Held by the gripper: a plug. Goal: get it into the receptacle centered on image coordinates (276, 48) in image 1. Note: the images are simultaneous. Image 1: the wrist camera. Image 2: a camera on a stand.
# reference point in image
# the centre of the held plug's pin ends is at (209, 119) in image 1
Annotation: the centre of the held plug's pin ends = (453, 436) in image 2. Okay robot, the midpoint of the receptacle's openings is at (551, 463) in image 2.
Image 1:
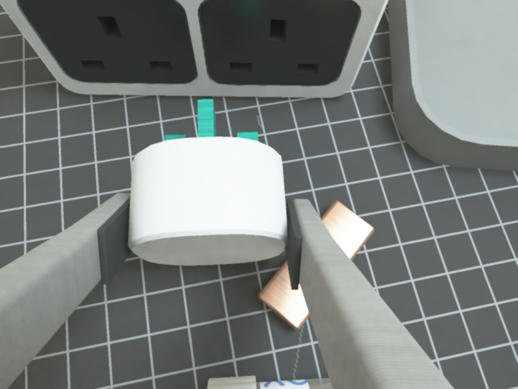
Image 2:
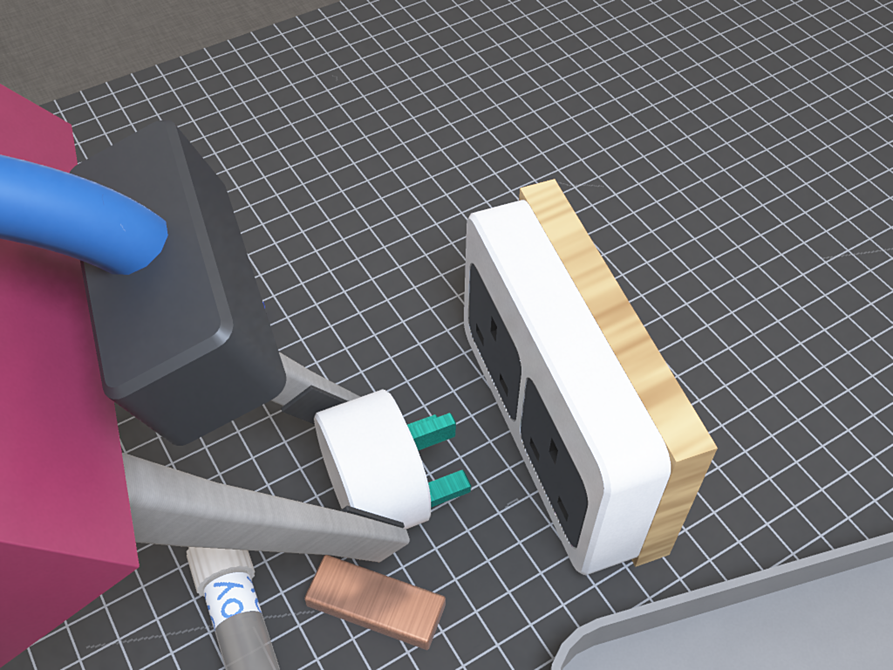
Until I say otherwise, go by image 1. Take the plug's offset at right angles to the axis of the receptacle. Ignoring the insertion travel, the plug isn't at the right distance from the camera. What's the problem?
It's too far from the camera.
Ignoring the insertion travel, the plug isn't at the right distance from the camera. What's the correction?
Bring it closer to the camera.
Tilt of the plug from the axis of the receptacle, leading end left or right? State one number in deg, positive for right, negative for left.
-3
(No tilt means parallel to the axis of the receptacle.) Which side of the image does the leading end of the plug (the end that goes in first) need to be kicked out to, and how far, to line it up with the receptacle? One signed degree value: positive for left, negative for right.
-3°
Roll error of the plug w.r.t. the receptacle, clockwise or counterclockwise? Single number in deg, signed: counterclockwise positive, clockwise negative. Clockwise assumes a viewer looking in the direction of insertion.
0
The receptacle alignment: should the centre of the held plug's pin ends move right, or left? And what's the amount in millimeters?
Right, 20 mm
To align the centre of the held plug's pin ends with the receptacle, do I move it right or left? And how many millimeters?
Right, 20 mm
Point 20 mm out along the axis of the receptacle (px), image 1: (277, 105)
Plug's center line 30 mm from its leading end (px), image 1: (211, 219)
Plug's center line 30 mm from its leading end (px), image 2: (363, 470)
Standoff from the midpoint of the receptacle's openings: 24 mm
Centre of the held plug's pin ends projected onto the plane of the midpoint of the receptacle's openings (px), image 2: (525, 414)
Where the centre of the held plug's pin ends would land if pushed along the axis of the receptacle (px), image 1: (212, 51)
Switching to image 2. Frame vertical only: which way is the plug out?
Toward the top
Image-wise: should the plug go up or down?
Down
